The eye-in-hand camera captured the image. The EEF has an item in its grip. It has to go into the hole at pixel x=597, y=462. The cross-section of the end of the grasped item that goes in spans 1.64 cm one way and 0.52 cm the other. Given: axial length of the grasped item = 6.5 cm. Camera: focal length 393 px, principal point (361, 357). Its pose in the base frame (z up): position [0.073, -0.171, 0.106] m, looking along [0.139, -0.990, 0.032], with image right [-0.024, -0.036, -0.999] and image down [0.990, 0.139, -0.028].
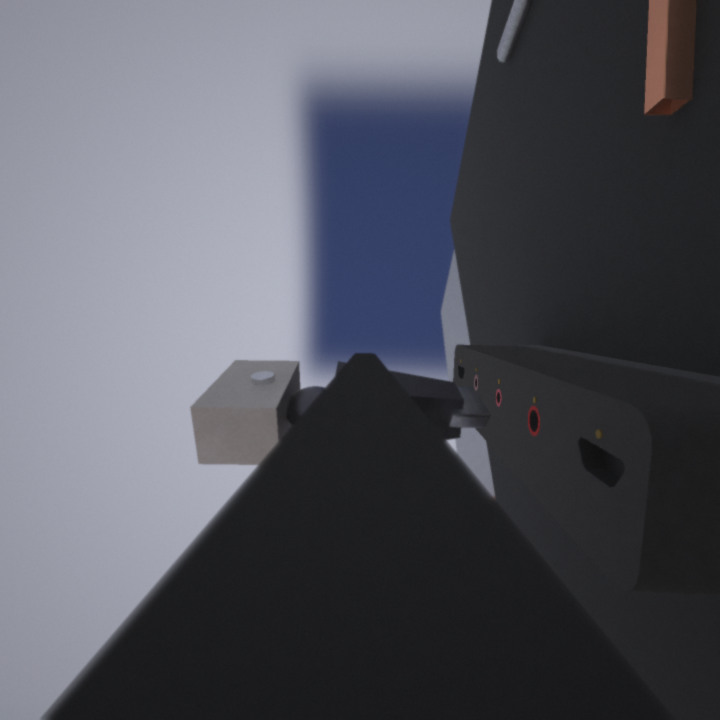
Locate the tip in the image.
(480, 409)

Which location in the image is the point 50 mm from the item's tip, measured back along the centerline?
(279, 406)

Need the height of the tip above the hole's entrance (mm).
24 mm

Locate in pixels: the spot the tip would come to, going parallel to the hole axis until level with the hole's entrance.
(579, 412)

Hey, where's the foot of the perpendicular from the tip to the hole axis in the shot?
(488, 458)

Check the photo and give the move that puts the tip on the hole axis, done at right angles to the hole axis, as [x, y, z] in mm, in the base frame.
[9.0, 9.5, 0.0]

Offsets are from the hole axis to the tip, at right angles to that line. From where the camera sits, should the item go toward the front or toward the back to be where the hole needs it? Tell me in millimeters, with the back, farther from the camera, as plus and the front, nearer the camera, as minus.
-6 mm

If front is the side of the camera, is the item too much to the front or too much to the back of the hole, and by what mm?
Too much to the back, 6 mm.

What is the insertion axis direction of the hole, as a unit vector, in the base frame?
[0.00, 0.00, -1.00]

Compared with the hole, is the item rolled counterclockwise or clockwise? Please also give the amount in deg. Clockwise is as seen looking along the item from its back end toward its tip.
clockwise, 13°

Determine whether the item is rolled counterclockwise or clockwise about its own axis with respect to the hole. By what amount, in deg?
clockwise, 13°

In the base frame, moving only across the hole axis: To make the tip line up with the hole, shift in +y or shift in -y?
+y

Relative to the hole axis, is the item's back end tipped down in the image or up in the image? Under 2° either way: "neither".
neither

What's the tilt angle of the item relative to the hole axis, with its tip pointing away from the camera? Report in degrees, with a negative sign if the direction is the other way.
+1
